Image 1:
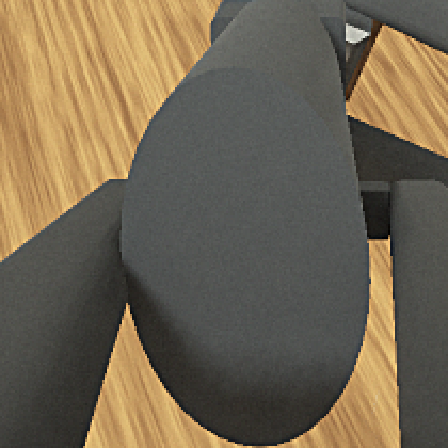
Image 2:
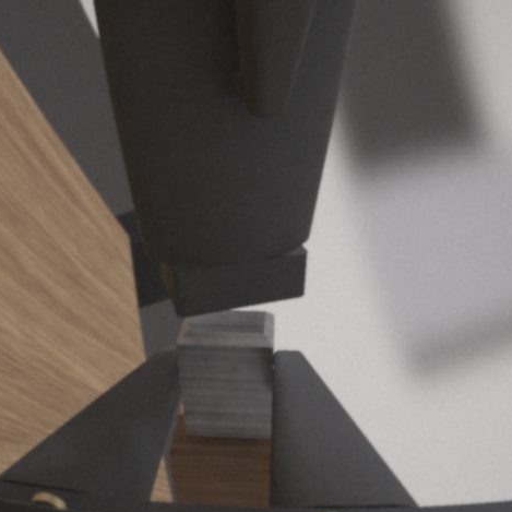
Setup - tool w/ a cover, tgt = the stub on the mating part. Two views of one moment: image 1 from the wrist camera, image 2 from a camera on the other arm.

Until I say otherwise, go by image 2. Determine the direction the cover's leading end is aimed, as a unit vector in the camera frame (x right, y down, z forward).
[-0.04, 0.83, 0.56]
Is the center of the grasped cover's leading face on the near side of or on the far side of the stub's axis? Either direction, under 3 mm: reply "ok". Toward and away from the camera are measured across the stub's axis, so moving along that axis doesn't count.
far side
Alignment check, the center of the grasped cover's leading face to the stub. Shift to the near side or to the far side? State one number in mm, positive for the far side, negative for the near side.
-4.0
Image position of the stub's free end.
[227, 320]
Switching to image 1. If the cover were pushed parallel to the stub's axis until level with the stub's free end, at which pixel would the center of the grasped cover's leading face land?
[288, 64]
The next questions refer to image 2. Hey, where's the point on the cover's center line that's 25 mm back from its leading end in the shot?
[229, 168]
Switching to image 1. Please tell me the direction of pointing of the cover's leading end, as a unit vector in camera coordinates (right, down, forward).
[-0.01, -0.44, 0.90]
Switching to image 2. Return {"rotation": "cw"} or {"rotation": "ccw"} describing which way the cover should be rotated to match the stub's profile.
{"rotation": "cw"}
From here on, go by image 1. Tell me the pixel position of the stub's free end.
[310, 75]
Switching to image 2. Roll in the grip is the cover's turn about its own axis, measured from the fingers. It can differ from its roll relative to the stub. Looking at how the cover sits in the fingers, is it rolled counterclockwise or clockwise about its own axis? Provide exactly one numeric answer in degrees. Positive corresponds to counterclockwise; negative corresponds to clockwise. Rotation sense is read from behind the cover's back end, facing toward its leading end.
0
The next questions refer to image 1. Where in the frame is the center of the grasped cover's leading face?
[284, 78]
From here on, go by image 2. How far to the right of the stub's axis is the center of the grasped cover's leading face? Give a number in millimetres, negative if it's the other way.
0.8
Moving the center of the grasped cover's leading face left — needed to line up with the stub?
yes
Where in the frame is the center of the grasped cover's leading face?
[230, 284]
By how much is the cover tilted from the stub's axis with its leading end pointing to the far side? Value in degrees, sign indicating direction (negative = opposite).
3
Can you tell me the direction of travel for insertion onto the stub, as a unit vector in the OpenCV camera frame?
[-0.03, 0.85, 0.52]
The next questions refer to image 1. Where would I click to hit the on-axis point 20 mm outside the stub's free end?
[297, 123]
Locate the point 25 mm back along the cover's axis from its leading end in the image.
[270, 144]
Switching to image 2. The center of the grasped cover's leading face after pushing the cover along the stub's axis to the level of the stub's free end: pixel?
[230, 311]
